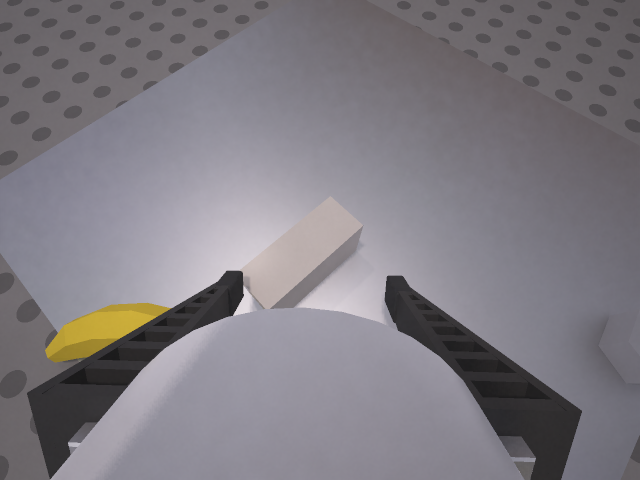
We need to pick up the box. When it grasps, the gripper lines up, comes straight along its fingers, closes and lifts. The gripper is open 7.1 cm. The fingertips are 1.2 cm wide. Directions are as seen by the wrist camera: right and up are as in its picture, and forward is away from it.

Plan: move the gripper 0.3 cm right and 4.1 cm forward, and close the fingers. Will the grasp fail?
Yes
